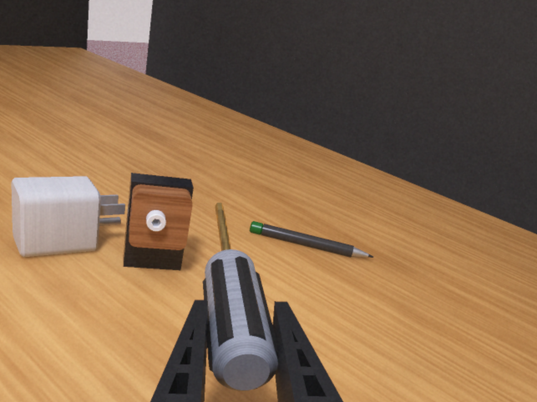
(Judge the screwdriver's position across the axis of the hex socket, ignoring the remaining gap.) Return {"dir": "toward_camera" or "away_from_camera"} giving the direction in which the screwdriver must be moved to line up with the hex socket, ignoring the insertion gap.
{"dir": "away_from_camera"}
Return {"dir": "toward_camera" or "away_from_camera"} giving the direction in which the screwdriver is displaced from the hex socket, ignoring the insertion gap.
{"dir": "toward_camera"}
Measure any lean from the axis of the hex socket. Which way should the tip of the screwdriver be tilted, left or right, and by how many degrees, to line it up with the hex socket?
Left, 5 degrees
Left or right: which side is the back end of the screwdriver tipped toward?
Left
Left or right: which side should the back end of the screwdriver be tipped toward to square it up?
Right
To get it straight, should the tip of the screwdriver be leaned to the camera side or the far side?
Lean it 3° to the camera side.
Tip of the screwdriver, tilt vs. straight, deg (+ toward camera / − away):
-3°
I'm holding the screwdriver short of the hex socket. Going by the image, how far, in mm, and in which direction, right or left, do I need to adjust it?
33 mm, left
